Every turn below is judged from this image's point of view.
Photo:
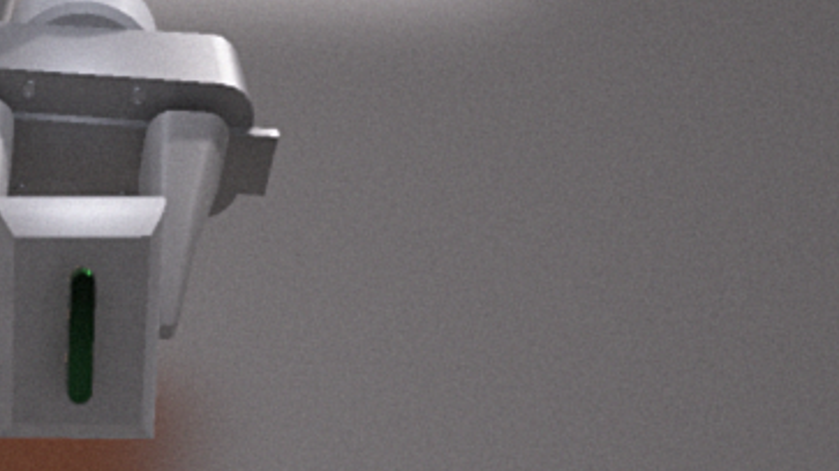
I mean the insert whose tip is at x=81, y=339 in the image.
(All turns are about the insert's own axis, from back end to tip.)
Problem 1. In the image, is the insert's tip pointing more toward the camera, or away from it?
toward
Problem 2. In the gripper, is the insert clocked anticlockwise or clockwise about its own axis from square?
anticlockwise
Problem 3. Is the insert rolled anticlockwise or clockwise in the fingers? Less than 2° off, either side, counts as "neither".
anticlockwise
